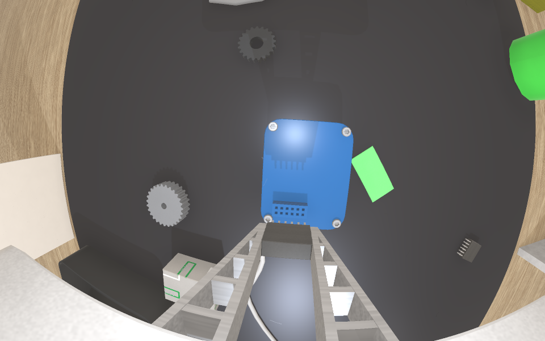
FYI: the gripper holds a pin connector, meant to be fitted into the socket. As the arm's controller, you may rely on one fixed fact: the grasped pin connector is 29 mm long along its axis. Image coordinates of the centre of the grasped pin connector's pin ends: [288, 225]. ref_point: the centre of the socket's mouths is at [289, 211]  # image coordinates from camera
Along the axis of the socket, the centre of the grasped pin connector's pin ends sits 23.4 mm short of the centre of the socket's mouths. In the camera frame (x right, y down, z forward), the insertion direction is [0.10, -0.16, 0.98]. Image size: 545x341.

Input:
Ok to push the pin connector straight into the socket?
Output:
Yes. It's lined up and straight, so guide it straight in.
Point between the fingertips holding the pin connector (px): [287, 232]
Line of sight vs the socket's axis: 19°
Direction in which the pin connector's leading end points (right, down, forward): [0.10, -0.16, 0.98]
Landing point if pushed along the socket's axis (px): [289, 211]
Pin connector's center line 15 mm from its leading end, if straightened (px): [287, 236]
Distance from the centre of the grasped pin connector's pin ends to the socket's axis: 0.1 mm
